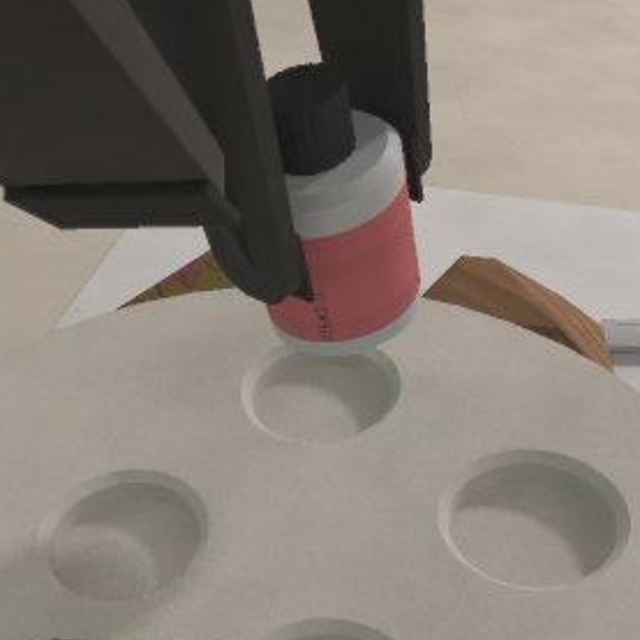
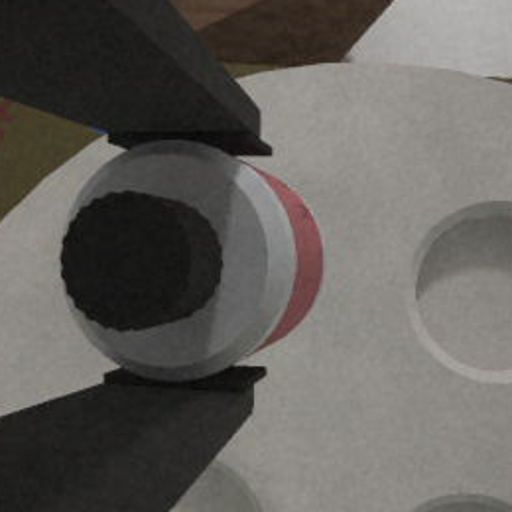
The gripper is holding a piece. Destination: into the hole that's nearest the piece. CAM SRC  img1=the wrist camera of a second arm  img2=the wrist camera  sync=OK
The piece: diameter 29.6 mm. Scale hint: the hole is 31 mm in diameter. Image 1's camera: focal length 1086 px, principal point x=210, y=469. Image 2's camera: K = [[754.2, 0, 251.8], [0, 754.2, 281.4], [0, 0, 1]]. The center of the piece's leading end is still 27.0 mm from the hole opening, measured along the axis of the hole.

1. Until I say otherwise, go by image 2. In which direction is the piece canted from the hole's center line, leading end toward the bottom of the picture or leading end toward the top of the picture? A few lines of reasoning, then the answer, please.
Leading end at x=239, y=260
30 mm back along its center line: x=180, y=260
If it were straight, that would be at x=194, y=238
The difference has a component of 22.3 px toward the bottom of the picture
At about 7.8 px/mm, that's 22.3 / 7.8 = 2.9 mm
Its back end leans asin(2.9 / 30) = 6° that way, so its leading end points toward the top of the picture
Answer: Up
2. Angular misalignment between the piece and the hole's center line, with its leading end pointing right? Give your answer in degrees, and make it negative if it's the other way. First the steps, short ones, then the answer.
Leading end at x=239, y=260
30 mm back along its center line: x=180, y=260
If it were straight, that would be at x=194, y=238
The difference has a component of 14.2 px left
At about 7.61 px/mm, that's 14.2 / 7.61 = 1.9 mm
Its back end leans asin(1.9 / 30) = 4° that way, so its leading end points right
Answer: +4
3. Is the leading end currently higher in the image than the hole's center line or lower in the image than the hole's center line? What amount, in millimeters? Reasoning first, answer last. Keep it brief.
Leading end at x=239, y=260, hole at x=214, y=263
Gap along the axis ≈ 27.0 mm
Pushed straight in, it lands at x=265, y=272
Its miss has a component of 10.5 px toward the bottom of the picture
Scale that way ≈ 4.91 px/mm
Offset = 10.5 / 4.91 = 2.1 mm
Answer: Lower, 2.1 mm
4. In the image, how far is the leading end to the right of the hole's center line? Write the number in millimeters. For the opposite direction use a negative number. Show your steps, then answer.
Leading end at x=239, y=260, hole at x=214, y=263
Gap along the axis ≈ 27.0 mm
Pushed straight in, it lands at x=265, y=272
Its miss has a component of 50.4 px right
Scale that way ≈ 4.84 px/mm
Offset = 50.4 / 4.84 = 10.4 mm
Answer: +10.4
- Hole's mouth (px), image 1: x=320, y=386
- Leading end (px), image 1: x=346, y=310
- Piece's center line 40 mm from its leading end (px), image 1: x=308, y=131
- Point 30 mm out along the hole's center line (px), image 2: x=174, y=246
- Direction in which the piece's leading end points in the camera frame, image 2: [0.23, -0.03, 0.97]
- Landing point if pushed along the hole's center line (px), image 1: x=352, y=410
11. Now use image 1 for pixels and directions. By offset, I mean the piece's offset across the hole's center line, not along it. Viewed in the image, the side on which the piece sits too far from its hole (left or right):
Right
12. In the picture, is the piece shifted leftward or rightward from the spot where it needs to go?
It's shifted rightward.
